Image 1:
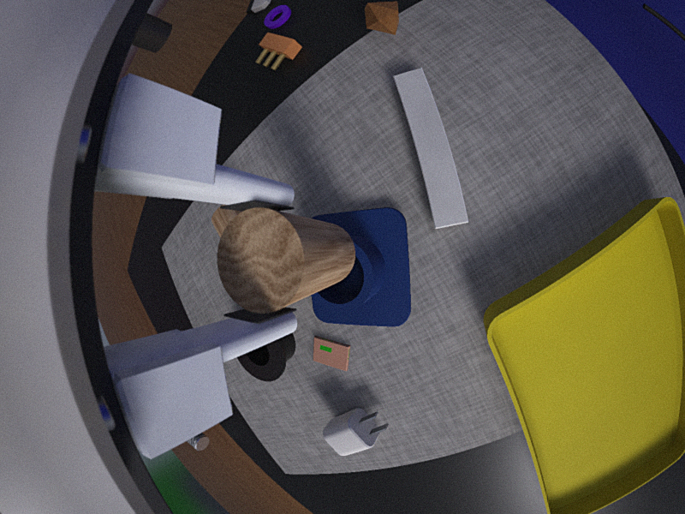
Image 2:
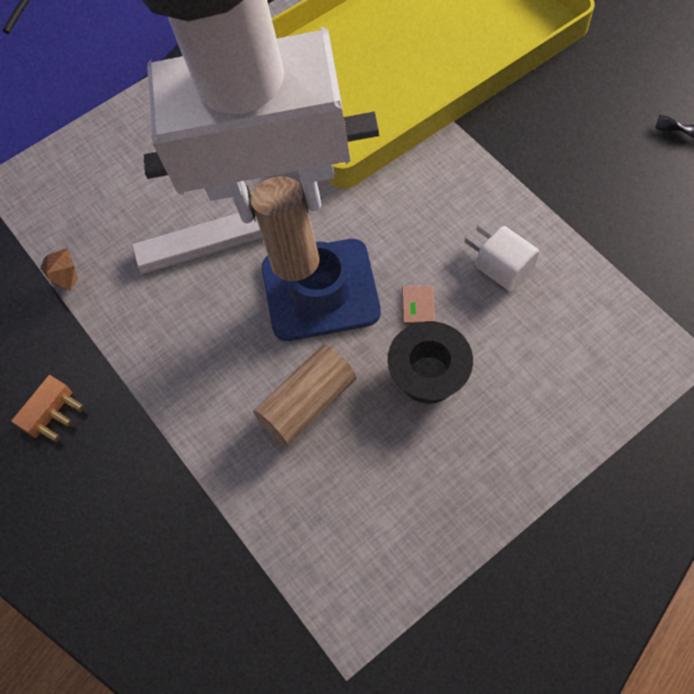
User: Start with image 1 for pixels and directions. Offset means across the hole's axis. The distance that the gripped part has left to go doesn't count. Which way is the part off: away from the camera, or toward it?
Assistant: toward
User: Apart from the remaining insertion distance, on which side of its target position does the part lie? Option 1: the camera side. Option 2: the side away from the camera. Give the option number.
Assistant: 1
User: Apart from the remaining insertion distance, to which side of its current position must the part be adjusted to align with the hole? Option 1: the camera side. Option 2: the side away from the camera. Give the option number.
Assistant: 2
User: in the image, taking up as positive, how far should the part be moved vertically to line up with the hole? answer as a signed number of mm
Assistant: -12.6 mm
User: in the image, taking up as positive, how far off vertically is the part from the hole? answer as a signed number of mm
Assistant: +12.6 mm
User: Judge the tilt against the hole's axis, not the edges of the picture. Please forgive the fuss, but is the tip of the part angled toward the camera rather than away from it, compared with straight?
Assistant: No
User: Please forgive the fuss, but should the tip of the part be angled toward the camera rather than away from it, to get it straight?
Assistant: Yes
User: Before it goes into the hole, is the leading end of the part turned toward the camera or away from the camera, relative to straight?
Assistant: away
